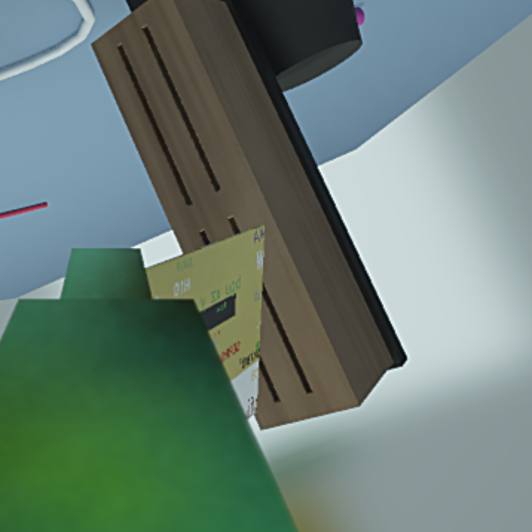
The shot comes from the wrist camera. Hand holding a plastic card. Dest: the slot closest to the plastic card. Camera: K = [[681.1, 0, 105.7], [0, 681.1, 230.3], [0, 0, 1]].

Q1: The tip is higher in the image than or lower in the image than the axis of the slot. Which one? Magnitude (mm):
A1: 2.2 mm lower

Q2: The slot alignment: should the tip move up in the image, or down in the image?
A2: Up

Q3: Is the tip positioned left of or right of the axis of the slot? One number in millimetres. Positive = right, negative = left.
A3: +1.1

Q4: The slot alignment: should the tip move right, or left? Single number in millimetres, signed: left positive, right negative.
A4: +1.1

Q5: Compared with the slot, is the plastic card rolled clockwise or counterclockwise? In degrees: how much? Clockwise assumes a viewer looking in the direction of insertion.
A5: 29 degrees clockwise

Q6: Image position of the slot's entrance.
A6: (269, 304)

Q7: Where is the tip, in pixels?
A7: (259, 320)

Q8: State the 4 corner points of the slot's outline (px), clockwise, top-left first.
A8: (228, 220), (233, 218), (311, 390), (305, 392)

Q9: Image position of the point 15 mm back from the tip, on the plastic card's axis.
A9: (236, 335)

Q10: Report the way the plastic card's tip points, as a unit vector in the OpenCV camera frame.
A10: [0.57, -0.15, 0.81]

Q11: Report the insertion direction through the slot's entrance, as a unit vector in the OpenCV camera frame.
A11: [0.57, -0.15, 0.81]

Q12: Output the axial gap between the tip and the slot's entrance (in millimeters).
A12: 9.7

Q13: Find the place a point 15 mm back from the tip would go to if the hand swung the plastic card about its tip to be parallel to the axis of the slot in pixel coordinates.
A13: (236, 335)
